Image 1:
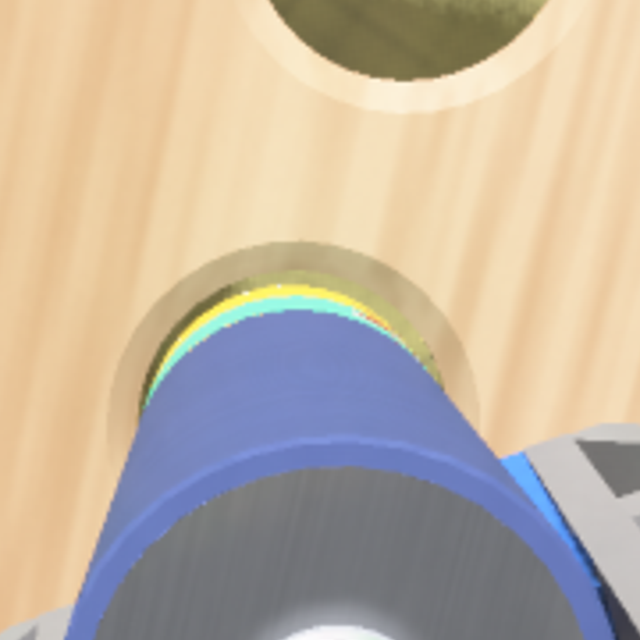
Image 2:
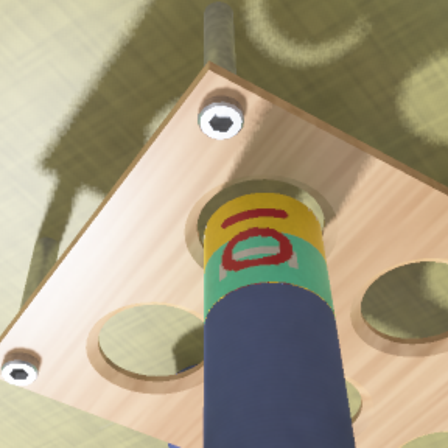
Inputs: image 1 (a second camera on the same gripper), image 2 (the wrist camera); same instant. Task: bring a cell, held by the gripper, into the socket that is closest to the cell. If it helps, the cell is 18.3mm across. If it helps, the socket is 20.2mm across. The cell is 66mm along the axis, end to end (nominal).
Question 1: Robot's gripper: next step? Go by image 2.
It's lined up and straight, so push it straight in.
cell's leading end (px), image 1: [287, 428]
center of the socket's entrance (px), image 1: [292, 429]
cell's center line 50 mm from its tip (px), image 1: [317, 610]
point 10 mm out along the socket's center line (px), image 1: [296, 454]
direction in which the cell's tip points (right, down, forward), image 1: [0.07, -0.23, 0.97]
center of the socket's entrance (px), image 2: [261, 233]
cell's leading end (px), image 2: [262, 235]
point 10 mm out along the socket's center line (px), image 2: [264, 282]
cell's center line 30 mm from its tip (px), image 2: [275, 407]
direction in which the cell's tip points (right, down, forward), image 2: [0.00, -0.52, 0.86]
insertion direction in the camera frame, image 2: [0.00, -0.52, 0.86]
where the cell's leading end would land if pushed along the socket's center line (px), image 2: [262, 234]
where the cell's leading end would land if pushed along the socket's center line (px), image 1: [287, 428]

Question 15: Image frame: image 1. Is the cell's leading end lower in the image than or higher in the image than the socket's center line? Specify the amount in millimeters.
higher, 0.1 mm

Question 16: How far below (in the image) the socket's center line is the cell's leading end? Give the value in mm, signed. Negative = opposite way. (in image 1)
-0.1

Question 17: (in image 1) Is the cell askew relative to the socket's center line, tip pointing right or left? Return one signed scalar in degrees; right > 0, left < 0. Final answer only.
0

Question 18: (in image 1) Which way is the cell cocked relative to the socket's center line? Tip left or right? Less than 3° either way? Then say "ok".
ok
